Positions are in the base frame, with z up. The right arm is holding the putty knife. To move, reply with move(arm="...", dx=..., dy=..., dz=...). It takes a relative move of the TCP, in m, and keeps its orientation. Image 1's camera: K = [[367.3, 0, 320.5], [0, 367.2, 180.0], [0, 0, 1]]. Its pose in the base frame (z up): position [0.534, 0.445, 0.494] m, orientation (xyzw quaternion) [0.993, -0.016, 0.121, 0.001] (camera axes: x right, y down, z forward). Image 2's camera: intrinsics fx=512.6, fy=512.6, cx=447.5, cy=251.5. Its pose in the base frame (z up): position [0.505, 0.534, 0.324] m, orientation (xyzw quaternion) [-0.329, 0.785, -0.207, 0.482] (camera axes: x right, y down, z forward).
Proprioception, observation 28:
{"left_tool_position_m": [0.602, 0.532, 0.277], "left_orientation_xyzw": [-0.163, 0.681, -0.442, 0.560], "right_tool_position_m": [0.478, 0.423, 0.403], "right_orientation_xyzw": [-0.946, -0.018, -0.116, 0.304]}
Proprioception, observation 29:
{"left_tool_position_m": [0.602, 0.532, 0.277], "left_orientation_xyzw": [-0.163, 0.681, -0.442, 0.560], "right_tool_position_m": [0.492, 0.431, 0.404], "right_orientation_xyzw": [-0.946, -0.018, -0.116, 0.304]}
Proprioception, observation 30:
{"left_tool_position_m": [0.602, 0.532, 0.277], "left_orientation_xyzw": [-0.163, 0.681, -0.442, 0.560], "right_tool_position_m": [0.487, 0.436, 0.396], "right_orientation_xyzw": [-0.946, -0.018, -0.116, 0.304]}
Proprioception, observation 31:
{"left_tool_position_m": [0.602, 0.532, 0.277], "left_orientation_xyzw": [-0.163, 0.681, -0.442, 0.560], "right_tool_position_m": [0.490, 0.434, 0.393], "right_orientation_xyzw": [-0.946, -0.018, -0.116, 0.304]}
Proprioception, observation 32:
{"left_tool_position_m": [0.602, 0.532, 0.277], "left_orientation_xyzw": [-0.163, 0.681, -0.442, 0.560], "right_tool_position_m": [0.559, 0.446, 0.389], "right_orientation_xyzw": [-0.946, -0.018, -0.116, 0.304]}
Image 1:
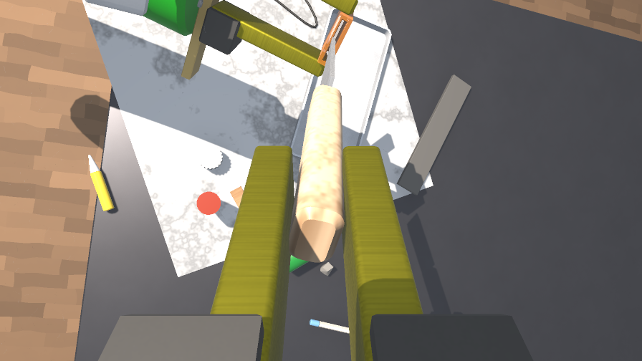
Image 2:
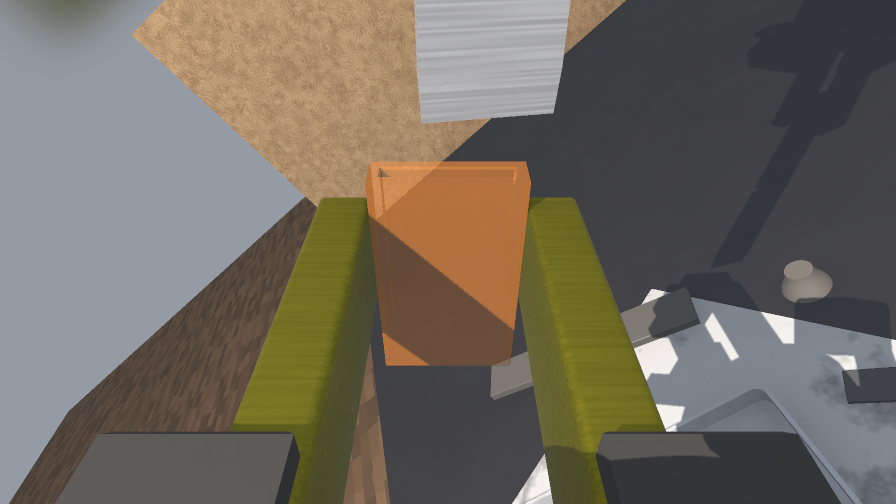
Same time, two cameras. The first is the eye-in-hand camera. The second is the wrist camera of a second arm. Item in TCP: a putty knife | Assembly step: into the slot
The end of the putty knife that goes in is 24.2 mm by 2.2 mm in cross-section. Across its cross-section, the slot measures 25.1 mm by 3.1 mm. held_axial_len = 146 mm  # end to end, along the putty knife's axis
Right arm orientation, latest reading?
[-0.946, -0.018, -0.116, 0.304]
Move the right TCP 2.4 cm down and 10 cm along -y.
move(arm="right", dx=0.000, dy=-0.100, dz=-0.024)
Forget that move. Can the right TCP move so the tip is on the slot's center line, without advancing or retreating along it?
move(arm="right", dx=0.002, dy=0.005, dz=0.004)
